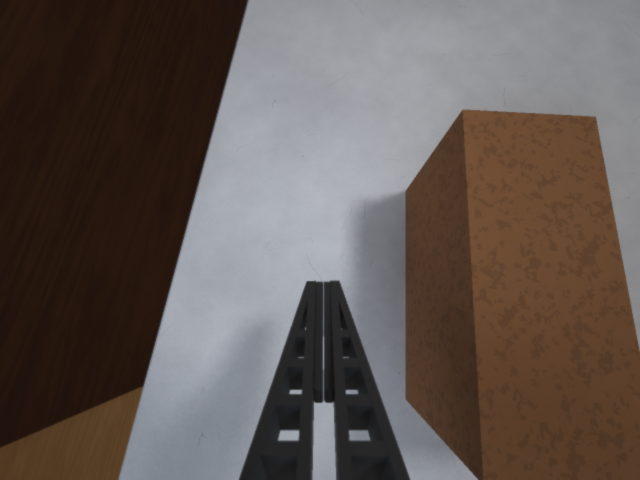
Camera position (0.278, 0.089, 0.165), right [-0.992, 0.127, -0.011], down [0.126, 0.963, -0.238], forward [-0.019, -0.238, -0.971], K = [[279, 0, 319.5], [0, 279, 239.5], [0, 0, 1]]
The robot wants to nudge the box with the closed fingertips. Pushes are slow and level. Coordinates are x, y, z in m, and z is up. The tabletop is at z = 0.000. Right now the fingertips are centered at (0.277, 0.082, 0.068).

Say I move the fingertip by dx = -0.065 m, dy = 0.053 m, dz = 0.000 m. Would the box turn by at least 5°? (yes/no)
yes

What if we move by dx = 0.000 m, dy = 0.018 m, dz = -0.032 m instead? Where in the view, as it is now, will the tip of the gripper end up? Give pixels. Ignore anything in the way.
(328, 332)

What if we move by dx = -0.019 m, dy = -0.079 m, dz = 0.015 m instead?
(347, 58)

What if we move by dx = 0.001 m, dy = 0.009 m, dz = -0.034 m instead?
(323, 313)

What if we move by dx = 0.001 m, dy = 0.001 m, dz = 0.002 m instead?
(321, 290)

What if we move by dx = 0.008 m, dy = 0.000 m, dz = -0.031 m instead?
(305, 294)

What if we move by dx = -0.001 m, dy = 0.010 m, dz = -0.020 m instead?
(327, 315)

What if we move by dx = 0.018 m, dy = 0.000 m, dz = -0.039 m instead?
(286, 297)
